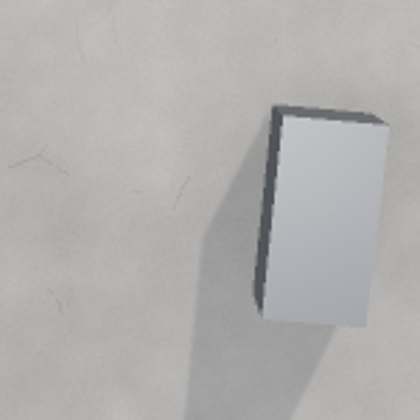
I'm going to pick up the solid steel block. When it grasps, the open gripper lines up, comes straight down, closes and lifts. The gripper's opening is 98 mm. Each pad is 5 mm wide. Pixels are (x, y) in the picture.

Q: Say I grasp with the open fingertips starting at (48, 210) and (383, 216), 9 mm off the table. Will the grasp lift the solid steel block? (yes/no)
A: yes
